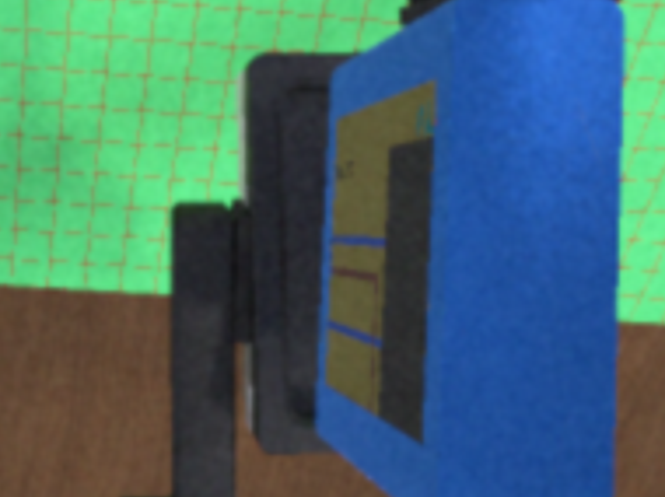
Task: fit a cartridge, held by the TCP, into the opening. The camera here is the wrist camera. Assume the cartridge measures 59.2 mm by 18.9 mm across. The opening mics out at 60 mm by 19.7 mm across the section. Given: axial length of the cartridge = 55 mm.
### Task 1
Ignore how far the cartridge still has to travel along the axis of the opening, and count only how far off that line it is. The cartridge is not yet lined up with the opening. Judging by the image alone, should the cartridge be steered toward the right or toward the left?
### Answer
Toward the left
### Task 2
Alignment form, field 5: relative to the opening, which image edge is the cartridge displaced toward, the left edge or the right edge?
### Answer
Right edge
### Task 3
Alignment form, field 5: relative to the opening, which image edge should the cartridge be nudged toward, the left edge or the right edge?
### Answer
Left edge
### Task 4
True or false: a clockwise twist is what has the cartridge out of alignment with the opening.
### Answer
True
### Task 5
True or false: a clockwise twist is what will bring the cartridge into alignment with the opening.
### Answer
False
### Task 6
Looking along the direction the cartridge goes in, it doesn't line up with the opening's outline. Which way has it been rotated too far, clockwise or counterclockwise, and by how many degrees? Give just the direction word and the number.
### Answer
clockwise 4.5
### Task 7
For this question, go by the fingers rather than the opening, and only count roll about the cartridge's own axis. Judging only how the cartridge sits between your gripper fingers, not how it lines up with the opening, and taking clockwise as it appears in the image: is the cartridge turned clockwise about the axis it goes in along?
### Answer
Yes
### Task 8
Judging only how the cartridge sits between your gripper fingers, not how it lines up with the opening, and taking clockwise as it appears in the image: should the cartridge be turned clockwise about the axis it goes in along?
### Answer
No
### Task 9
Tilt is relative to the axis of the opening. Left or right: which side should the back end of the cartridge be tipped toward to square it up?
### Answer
Left
